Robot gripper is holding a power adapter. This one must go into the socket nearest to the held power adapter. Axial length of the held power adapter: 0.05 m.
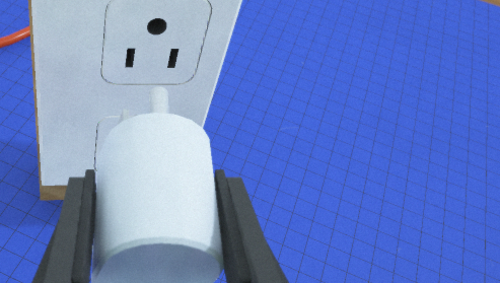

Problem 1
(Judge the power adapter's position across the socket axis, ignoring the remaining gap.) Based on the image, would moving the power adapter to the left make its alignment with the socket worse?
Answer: Yes
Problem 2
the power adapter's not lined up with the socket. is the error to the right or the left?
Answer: to the left
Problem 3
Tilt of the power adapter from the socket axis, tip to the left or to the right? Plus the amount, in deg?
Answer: 6° right
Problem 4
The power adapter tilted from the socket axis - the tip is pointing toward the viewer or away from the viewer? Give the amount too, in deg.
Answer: 2° away
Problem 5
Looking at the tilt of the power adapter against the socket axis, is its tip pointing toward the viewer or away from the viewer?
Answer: Away
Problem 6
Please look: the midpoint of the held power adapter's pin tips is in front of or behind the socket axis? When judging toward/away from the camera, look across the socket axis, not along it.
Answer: Behind
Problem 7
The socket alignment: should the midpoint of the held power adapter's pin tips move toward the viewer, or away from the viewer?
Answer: Toward
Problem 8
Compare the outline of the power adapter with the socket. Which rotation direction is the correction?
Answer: Counterclockwise
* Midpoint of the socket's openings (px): (154, 44)
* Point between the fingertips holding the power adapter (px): (154, 187)
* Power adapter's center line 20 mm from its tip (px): (152, 166)
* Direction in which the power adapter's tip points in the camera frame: [0.00, -0.79, 0.61]
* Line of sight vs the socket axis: 40°
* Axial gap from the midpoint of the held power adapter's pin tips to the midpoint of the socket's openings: 20.8 mm
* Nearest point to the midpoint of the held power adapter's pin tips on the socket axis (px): (165, 95)
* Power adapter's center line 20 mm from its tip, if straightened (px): (162, 167)
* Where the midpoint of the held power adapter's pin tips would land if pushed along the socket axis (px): (141, 56)
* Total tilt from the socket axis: 7°
